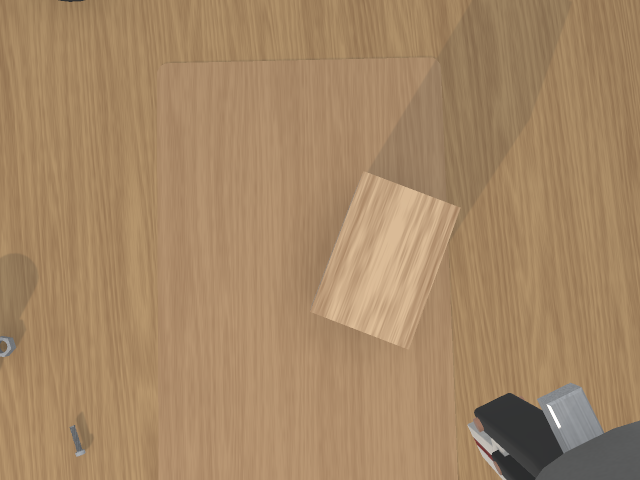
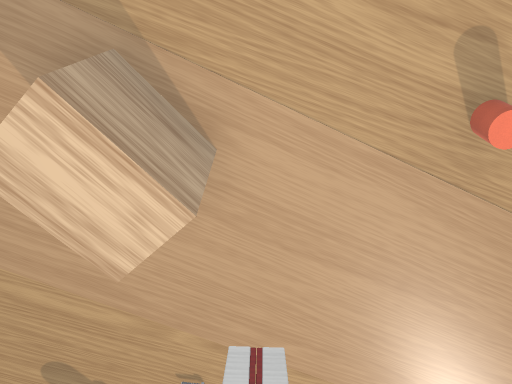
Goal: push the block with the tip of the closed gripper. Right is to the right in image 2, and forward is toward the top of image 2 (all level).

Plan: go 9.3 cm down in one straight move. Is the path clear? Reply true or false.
true
